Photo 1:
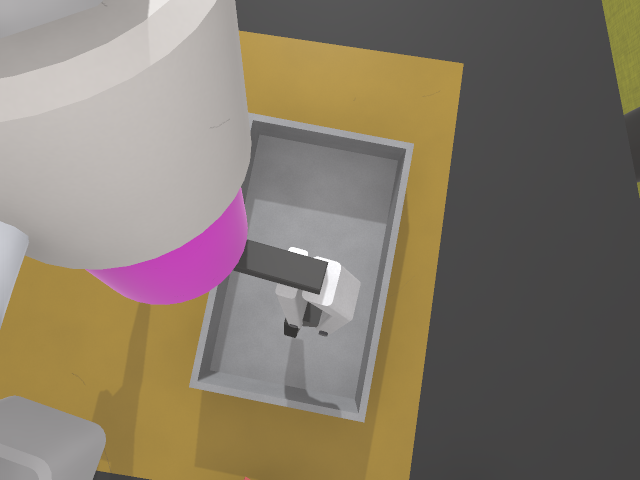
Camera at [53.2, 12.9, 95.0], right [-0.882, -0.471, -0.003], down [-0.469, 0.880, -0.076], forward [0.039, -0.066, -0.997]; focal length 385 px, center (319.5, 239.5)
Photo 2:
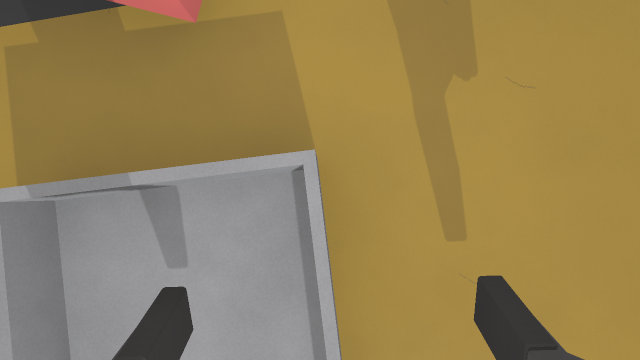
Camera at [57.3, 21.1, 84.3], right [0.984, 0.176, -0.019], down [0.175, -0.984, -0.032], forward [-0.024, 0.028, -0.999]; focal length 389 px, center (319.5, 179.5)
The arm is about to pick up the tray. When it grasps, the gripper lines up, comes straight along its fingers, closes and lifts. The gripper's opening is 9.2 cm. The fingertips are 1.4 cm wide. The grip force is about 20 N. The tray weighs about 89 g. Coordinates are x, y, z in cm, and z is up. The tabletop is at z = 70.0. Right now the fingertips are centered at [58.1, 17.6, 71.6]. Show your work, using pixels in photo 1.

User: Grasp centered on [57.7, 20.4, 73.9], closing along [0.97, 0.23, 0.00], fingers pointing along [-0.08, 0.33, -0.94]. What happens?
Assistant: Open fingertips: [100, 330] and [264, 375]
Their height above the table: 3.9 cm
Way in: clear.
Between the pads: nothing. They close 1.0 cm short of it.
Answer: The fingers miss it, and close on air.
